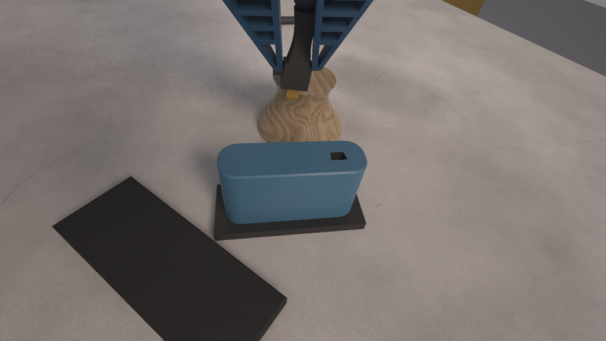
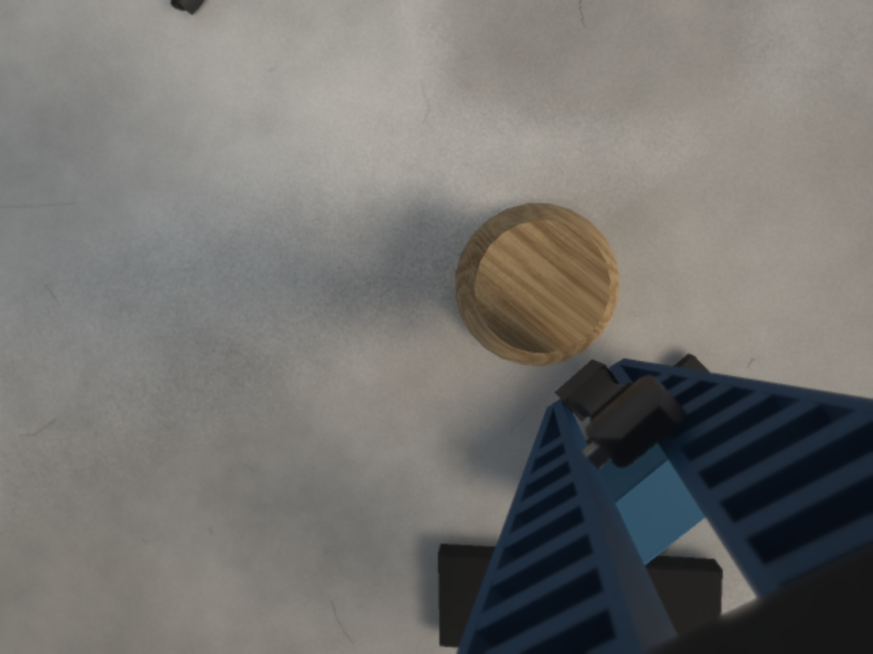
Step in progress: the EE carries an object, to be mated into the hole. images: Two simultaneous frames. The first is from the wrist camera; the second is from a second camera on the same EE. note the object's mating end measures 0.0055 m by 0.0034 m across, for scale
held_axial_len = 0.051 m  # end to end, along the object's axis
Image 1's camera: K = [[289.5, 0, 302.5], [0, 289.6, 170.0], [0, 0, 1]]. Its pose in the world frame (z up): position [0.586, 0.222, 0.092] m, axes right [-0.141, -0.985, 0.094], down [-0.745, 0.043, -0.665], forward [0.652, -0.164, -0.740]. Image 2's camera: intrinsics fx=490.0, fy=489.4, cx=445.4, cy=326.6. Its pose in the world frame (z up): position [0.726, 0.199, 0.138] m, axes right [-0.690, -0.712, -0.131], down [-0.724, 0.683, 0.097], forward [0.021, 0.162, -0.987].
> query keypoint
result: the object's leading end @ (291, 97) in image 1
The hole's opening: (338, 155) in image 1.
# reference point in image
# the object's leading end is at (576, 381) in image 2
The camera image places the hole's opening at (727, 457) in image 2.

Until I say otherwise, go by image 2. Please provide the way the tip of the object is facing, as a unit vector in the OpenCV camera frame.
[0.07, -0.03, 1.00]

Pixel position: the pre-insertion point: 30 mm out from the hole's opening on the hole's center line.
(800, 517)

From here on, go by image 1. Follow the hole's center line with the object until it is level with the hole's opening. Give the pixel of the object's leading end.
(291, 98)

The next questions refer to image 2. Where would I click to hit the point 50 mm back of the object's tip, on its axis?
(647, 430)

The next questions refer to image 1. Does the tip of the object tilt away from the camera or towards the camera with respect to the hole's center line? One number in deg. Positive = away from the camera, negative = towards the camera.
-2

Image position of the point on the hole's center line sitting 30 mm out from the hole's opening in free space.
(356, 85)

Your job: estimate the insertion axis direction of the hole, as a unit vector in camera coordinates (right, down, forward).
[-0.09, 0.67, 0.74]

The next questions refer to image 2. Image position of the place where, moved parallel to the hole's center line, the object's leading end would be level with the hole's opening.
(576, 381)

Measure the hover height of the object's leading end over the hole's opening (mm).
0 mm

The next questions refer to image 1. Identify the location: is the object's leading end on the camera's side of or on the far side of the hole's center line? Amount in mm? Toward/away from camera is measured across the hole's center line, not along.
Far side, 33 mm

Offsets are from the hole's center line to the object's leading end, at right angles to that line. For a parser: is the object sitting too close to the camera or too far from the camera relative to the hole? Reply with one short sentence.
It is too far from the camera.

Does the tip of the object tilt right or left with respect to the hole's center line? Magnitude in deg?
Left, 5°

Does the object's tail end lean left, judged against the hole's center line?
No

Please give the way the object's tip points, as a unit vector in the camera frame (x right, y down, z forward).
[-0.19, 0.67, 0.72]

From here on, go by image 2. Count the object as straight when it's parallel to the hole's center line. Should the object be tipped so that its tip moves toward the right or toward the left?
Its tip should move toward the right.

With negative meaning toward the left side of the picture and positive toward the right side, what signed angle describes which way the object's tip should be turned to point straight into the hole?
+4°
